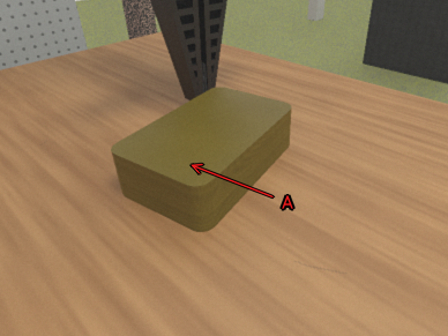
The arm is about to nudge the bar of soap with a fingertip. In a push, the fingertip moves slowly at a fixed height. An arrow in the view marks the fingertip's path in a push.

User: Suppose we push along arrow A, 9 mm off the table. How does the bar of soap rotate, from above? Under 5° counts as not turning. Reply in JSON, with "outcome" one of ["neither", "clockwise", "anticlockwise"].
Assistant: {"outcome": "clockwise"}
